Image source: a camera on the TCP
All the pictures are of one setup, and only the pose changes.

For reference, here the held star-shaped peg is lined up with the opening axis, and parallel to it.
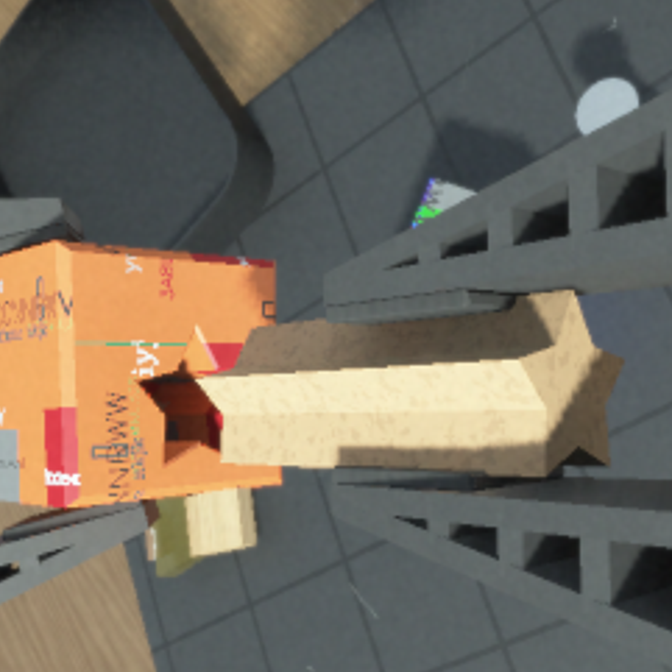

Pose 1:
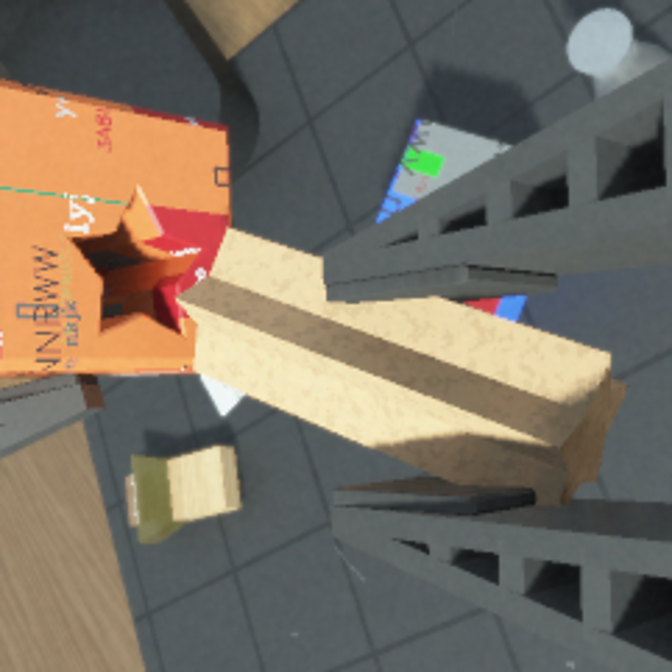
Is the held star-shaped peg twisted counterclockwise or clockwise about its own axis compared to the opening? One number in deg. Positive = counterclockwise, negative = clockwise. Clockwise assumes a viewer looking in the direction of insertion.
17
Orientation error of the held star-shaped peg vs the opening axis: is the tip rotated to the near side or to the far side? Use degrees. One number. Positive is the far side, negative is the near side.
-11
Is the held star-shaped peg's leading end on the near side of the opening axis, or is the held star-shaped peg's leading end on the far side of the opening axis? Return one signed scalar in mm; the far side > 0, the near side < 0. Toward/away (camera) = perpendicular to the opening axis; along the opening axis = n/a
5.8
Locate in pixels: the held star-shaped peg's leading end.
(225, 301)
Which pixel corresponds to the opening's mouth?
(141, 268)

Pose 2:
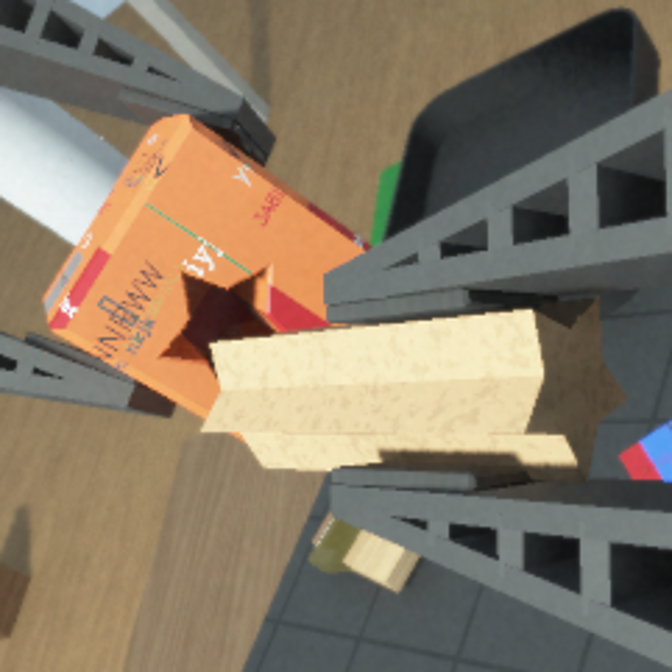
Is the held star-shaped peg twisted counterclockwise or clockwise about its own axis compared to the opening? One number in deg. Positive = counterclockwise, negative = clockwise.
1
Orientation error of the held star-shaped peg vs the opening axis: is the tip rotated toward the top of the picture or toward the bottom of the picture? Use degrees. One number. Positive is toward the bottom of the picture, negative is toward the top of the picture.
11
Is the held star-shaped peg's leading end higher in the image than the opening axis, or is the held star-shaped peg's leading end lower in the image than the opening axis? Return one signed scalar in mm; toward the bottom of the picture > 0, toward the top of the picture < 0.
7.9
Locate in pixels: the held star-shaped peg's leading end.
(253, 396)
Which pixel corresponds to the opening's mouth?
(230, 329)

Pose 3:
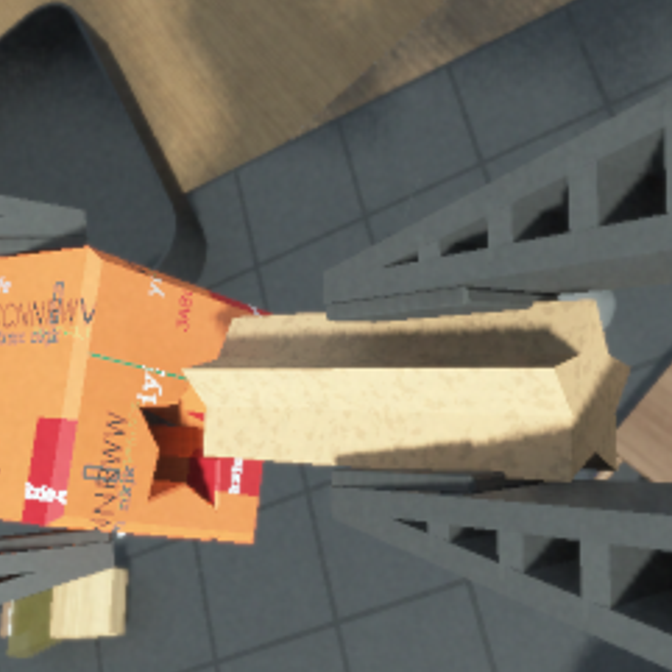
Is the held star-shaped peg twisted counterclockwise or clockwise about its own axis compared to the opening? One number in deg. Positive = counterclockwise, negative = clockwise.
12
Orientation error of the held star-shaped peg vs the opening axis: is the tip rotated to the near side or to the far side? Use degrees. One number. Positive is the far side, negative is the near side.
0
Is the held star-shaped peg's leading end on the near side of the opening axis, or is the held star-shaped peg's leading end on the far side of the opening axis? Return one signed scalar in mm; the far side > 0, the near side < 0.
-0.9
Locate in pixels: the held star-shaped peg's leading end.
(234, 392)
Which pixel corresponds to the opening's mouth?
(192, 441)

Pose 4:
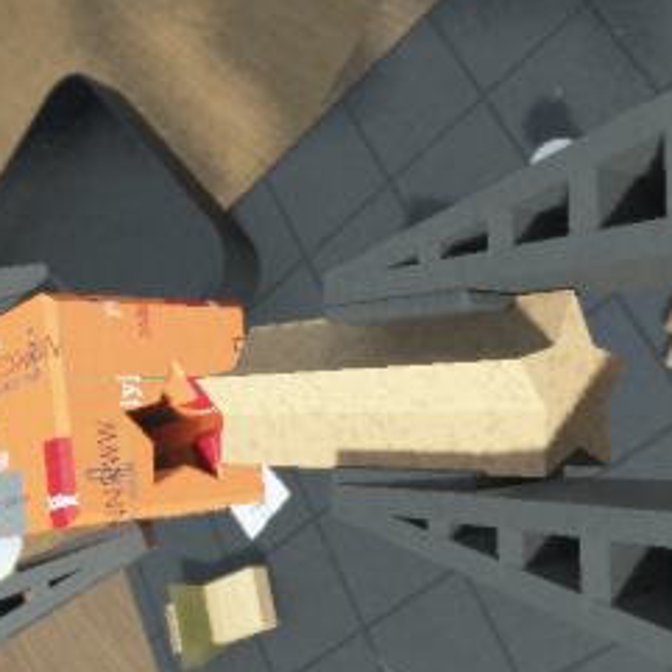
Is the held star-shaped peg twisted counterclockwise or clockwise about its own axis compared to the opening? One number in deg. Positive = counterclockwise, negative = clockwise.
0
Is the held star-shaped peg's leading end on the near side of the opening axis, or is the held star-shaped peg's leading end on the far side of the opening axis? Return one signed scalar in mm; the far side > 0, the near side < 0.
-7.2
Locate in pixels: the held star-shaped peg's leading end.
(253, 400)
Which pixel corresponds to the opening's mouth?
(182, 428)

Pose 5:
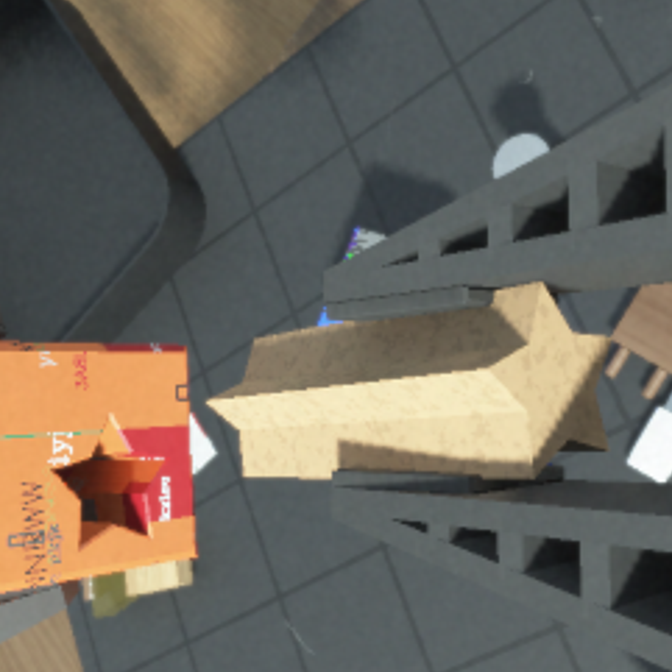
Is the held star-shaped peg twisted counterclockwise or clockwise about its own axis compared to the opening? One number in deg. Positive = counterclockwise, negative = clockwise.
9
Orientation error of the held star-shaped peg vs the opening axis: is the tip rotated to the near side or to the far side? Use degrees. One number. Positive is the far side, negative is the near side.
9
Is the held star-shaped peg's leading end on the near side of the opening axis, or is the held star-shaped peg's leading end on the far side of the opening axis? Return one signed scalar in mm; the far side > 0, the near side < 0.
6.2
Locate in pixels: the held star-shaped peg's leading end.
(268, 410)
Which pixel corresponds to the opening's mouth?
(114, 485)

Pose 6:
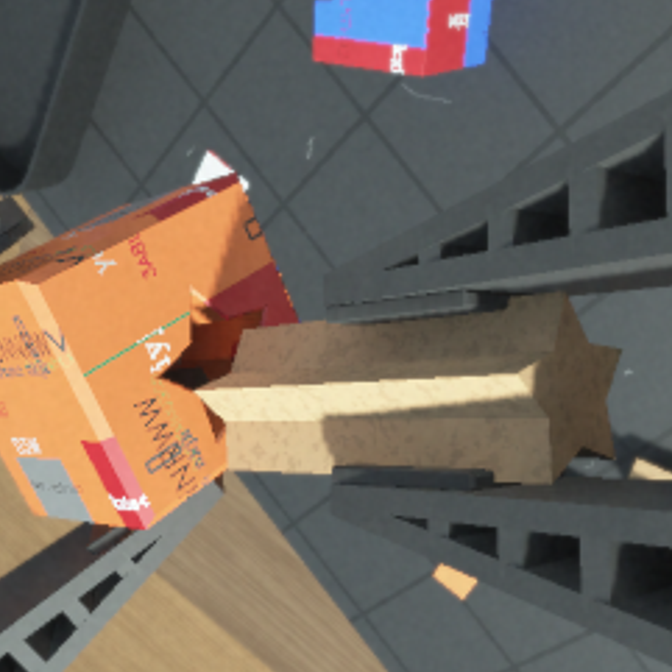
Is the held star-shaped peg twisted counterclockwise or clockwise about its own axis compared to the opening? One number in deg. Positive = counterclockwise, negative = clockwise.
-20
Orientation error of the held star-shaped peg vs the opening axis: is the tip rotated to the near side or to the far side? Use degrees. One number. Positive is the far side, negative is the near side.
0
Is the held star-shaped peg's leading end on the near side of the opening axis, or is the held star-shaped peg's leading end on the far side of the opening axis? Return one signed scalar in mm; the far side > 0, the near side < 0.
2.6
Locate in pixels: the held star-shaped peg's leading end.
(253, 402)
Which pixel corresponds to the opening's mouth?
(224, 362)

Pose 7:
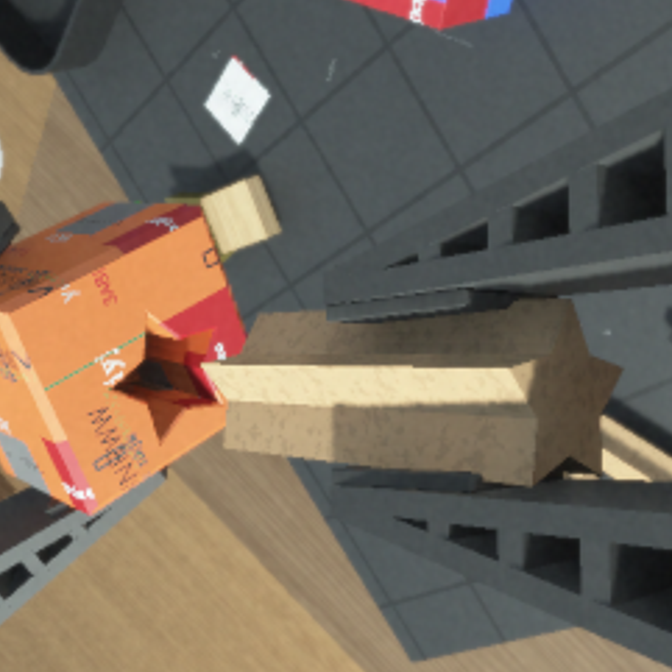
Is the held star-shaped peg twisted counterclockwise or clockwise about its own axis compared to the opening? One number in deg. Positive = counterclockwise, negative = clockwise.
-28
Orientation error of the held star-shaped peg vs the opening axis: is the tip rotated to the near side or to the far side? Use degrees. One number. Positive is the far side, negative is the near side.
2
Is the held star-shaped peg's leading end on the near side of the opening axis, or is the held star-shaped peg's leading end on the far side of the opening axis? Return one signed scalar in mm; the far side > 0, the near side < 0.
-2.8
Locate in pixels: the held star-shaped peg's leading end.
(258, 386)
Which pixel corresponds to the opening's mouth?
(172, 375)
